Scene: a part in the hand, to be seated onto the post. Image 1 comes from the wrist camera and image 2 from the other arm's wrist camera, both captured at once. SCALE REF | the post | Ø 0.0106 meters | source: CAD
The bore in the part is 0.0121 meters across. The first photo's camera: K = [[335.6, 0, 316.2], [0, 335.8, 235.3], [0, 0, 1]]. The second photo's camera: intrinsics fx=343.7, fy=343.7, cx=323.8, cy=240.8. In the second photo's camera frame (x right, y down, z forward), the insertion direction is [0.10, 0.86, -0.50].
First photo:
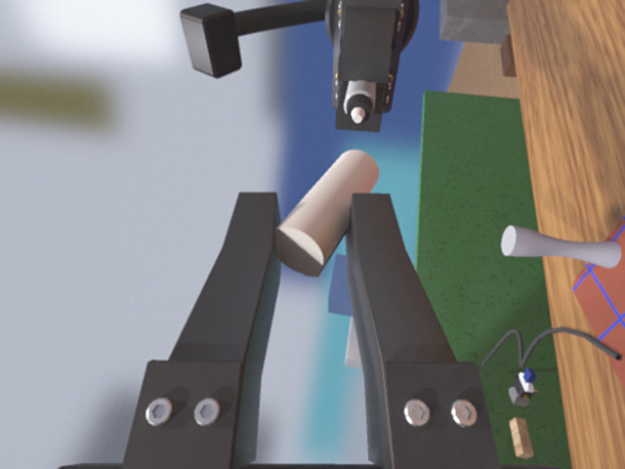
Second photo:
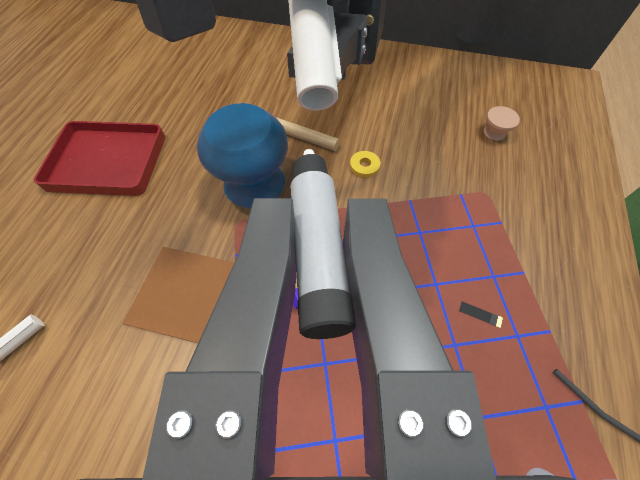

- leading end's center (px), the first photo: (358, 170)
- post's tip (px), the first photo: (357, 118)
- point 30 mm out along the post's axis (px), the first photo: (352, 156)
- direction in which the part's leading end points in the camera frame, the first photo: [0.44, -0.60, 0.67]
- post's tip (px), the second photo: (308, 152)
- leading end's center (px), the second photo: (317, 98)
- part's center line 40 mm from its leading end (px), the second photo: (308, 8)
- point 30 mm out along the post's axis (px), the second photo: (302, 92)
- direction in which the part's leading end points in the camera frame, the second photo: [0.10, 0.97, -0.22]
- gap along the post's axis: 29 mm
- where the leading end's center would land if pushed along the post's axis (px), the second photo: (326, 157)
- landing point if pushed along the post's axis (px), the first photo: (362, 132)
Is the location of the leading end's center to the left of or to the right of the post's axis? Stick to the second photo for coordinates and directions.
right
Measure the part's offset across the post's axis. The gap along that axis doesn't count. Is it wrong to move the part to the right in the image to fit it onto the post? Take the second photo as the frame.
Yes
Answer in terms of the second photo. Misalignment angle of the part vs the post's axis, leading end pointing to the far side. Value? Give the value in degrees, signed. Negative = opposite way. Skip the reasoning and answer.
17
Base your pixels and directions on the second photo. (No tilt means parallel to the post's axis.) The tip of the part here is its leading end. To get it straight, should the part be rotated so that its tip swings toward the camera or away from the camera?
Toward the camera
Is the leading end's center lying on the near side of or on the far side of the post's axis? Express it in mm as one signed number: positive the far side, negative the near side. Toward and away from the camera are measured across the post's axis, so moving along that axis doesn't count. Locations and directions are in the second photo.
3
